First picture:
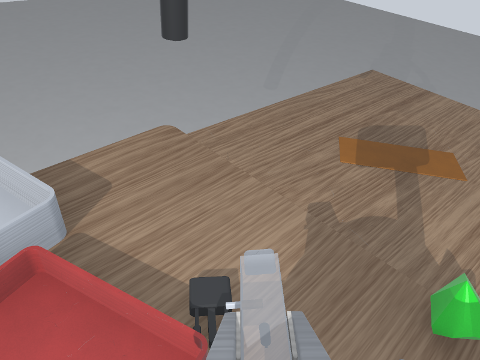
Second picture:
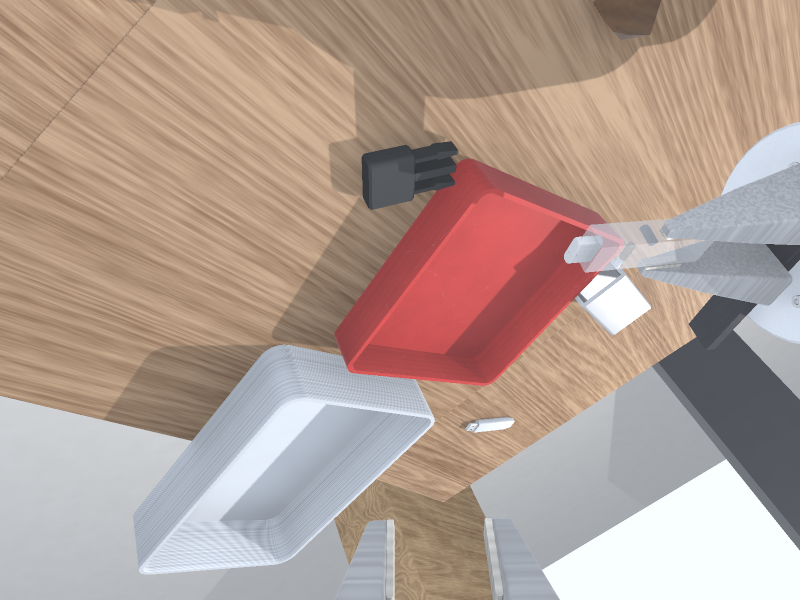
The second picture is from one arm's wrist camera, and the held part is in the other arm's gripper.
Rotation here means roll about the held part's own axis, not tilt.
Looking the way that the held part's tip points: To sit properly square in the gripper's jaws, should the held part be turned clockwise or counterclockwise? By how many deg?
4.5 deg clockwise
